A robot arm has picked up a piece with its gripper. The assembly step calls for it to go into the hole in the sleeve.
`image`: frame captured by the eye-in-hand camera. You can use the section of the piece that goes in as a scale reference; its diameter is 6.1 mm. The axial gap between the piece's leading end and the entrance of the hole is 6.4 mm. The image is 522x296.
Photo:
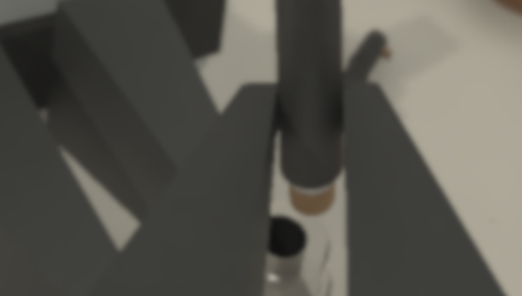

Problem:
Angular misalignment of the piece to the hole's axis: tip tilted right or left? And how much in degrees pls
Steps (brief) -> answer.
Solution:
Tip at x=312, y=199
20 mm back along its center line: x=309, y=63
If it were straight, that would be at x=342, y=67
The difference has a component of 33.2 px left
At about 7.87 px/mm, that's 33.2 / 7.87 = 4.2 mm
Its tail end leans asin(4.2 / 20) = 12° that way, so its tip points right
=> right, 12 degrees

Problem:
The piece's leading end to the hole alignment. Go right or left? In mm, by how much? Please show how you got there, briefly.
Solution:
Tip at x=312, y=199, hole at x=282, y=235
Gap along the axis ≈ 6.4 mm
Pushed straight in, it lands at x=303, y=238
Its miss has a component of 20.9 px right
Scale that way ≈ 7.47 px/mm
Offset = 20.9 / 7.47 = 2.8 mm
=> left, 2.8 mm

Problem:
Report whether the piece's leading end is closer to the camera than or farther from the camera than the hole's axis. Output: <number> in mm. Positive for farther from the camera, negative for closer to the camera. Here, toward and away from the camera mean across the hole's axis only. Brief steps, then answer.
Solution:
Tip at x=312, y=199, hole at x=282, y=235
Gap along the axis ≈ 6.4 mm
Pushed straight in, it lands at x=303, y=238
Its miss has a component of 2.8 px farther from the camera
Scale that way ≈ 6.1 px/mm
Offset = 2.8 / 6.1 = 0.5 mm
=> 0.5

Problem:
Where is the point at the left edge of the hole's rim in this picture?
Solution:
x=257, y=228

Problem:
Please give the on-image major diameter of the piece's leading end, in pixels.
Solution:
46 px

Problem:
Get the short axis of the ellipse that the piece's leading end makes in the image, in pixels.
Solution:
35 px

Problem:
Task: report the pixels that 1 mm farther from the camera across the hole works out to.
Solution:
6.1

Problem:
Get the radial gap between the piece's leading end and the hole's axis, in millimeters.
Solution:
2.8 mm
